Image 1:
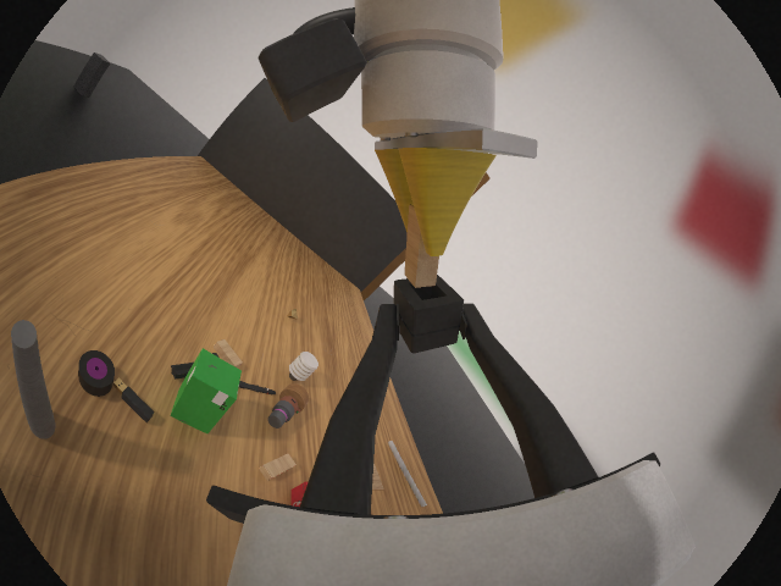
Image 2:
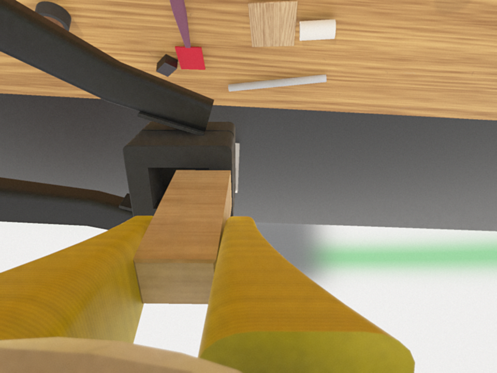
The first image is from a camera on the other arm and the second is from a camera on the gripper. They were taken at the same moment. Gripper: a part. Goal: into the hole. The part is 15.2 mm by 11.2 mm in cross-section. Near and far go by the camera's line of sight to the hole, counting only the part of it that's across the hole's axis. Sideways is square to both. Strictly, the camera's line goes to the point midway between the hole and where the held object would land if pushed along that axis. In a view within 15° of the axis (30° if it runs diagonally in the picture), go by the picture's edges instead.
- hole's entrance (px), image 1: (427,289)
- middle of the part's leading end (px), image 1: (419,280)
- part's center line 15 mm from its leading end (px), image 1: (422,253)
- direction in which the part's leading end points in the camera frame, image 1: [-0.04, 0.87, 0.49]
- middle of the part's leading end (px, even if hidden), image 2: (204,187)
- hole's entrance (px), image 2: (180,188)
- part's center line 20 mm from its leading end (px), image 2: (193,226)
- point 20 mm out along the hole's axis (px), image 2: (165,225)
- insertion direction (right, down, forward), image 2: [0.00, -0.43, 0.90]
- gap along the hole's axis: 2 mm
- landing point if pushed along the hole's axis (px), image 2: (205,184)
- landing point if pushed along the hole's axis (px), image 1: (419,283)
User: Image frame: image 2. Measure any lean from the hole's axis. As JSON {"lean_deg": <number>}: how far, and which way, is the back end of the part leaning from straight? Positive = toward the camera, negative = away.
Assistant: {"lean_deg": -3}
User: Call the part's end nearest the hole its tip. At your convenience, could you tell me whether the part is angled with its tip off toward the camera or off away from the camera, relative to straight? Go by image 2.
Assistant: Toward
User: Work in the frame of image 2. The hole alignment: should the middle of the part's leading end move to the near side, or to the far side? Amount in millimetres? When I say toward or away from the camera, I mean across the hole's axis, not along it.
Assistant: far side, 4 mm
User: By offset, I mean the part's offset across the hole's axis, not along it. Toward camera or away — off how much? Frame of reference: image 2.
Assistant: 4 mm toward the camera.
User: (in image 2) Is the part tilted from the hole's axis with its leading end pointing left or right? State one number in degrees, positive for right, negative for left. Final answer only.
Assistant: 0
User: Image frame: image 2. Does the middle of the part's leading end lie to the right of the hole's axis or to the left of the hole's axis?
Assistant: right
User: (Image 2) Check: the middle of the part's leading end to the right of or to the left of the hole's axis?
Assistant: right
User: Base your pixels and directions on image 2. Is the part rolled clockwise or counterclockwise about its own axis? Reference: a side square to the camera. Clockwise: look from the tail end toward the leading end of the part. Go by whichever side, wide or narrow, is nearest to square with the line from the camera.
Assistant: counterclockwise
